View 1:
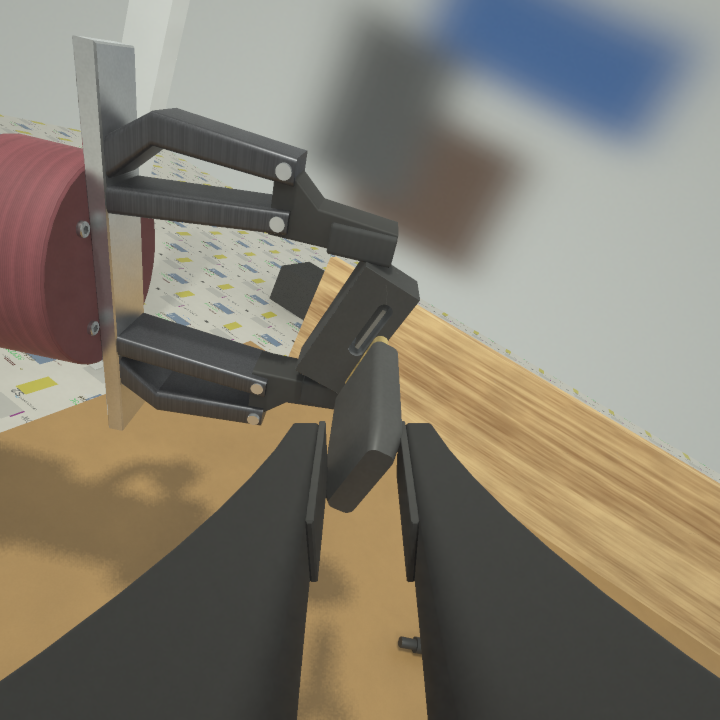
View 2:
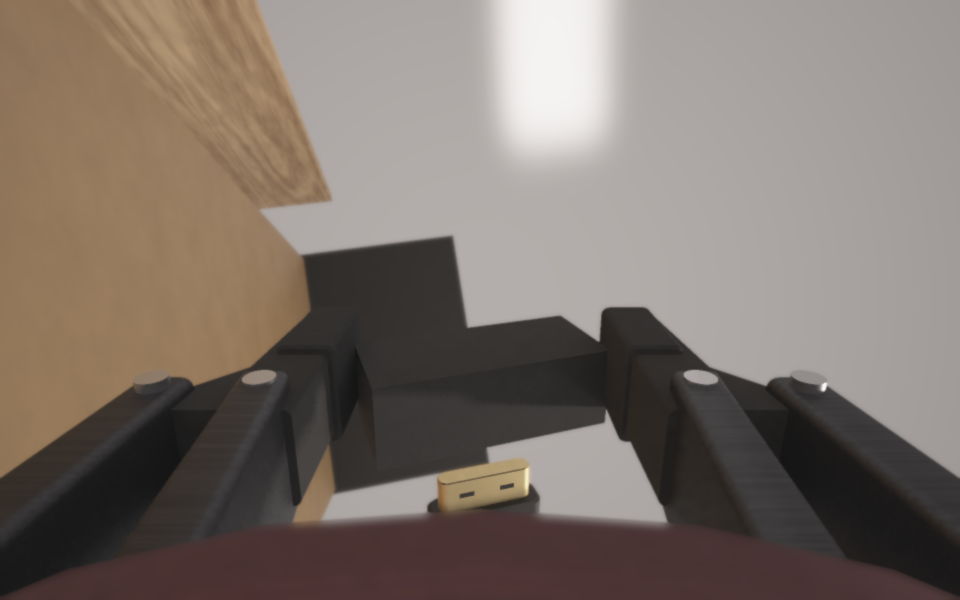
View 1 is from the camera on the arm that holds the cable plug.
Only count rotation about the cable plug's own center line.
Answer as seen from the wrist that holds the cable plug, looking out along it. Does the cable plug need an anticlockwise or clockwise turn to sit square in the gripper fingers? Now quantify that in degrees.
anticlockwise, 30.0 degrees
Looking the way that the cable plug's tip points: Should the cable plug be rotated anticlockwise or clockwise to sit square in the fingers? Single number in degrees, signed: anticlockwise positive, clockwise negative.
30.0
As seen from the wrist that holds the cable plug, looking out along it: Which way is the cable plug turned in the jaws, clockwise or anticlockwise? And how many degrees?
clockwise, 30.0 degrees
